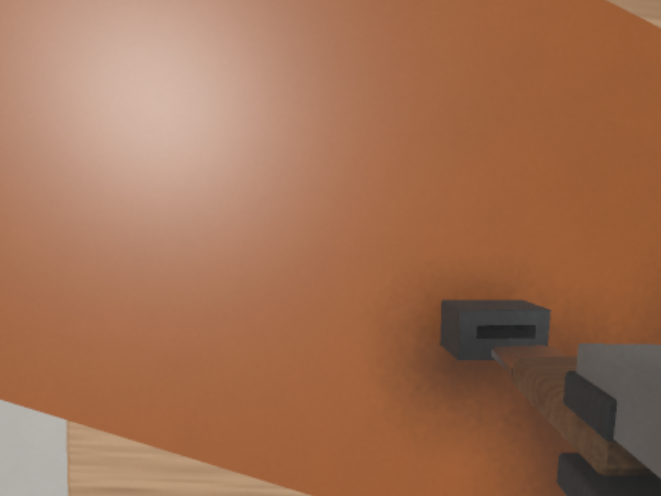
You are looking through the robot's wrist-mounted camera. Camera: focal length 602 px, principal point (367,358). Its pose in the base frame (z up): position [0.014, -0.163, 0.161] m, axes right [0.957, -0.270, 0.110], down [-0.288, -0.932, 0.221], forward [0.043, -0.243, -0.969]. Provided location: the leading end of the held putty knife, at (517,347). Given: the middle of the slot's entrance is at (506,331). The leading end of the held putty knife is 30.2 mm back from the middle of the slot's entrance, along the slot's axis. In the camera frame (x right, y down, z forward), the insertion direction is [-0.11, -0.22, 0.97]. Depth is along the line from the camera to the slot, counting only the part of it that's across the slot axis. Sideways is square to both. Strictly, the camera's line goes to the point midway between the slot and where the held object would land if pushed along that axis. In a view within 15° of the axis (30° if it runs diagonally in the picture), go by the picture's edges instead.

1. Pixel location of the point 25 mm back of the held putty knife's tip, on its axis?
(536,362)
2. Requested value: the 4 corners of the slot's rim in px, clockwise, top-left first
(477,325), (536,325), (535,338), (476,338)
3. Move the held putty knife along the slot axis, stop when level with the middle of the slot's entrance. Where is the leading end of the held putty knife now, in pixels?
(490,331)
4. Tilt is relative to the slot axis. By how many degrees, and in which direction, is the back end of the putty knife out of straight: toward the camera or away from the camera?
6°, toward the camera
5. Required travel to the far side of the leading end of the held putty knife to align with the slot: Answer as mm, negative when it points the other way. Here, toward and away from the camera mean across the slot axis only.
5.8
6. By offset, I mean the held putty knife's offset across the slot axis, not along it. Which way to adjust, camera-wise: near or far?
Far.
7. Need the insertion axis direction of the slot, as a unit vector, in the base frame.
[0.00, 0.00, -1.00]
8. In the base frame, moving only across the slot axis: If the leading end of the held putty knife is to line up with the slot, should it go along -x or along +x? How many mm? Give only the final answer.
6.2 mm +x
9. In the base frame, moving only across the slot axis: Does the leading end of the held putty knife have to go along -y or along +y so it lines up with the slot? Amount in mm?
1.9 mm -y
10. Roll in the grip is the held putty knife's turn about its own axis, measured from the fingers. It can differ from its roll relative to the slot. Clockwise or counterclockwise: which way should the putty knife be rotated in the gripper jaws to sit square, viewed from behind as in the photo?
Clockwise
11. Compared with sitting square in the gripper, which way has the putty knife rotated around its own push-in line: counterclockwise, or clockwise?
It has rotated counterclockwise, by 3 degrees.
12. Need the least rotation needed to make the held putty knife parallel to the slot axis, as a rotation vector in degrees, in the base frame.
[3, 6, 0]
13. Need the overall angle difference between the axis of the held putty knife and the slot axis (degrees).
7
